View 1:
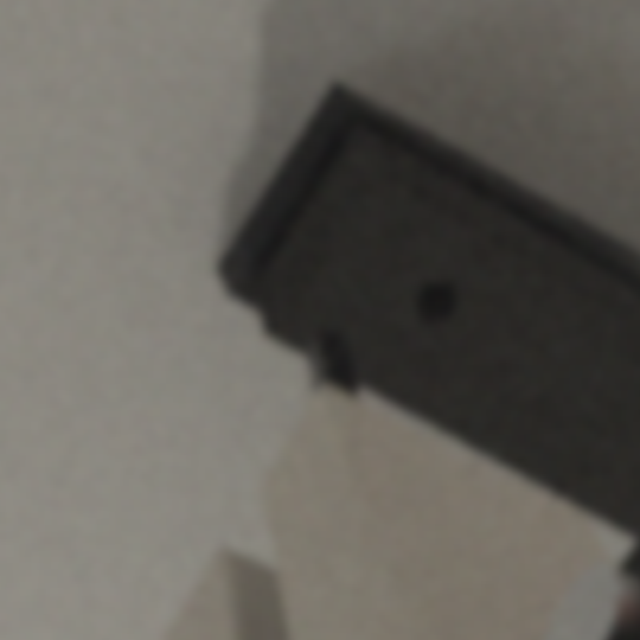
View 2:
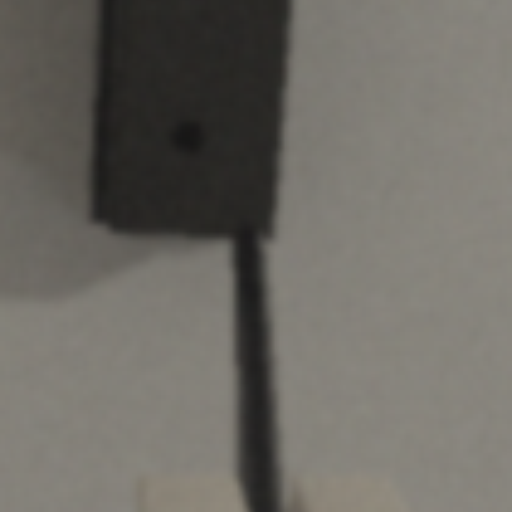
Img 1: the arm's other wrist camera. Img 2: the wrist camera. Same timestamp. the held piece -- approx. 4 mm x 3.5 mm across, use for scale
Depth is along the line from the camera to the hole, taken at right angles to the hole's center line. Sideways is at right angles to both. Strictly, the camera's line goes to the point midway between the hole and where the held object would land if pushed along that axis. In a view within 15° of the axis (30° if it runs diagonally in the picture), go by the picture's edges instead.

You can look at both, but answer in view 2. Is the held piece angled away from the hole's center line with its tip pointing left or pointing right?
Right
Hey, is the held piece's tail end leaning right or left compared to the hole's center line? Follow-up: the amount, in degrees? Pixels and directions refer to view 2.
Left, 5.9°
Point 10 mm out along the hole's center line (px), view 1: (456, 339)
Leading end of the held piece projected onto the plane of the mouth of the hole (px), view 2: (238, 219)
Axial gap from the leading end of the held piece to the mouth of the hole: 9.7 mm
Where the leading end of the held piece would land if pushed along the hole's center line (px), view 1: (315, 311)
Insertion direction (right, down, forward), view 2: [0.00, -0.36, 0.93]
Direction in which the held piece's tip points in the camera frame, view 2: [0.10, -0.51, 0.86]
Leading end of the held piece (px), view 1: (328, 349)
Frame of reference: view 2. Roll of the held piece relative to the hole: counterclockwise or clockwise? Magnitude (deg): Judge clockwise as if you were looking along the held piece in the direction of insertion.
Can't tell exactly from this view: probably between 9.0° clockwise and 26.0° counterclockwise. A closer look or another angle would help.
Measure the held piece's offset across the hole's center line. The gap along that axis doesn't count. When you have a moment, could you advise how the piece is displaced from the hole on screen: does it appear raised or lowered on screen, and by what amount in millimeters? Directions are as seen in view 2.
Lowered, 10.2 mm
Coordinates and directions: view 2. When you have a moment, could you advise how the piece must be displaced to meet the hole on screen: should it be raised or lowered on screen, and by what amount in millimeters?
Raised, 10.2 mm
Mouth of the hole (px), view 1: (437, 301)
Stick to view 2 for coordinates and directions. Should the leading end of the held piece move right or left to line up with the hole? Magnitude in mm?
Left, 6.6 mm
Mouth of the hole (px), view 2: (187, 138)
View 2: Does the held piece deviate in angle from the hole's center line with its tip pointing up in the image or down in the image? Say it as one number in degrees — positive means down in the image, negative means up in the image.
-9.8
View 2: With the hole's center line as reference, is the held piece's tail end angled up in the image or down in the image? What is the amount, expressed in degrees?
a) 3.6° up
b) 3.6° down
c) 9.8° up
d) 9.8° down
d
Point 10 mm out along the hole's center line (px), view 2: (196, 154)
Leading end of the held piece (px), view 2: (248, 239)
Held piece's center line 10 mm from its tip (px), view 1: (332, 373)
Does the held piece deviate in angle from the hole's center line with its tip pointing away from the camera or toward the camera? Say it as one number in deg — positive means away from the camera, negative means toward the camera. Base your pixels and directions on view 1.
11.4
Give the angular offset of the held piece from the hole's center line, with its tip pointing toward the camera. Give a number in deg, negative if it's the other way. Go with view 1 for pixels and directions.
-11.4
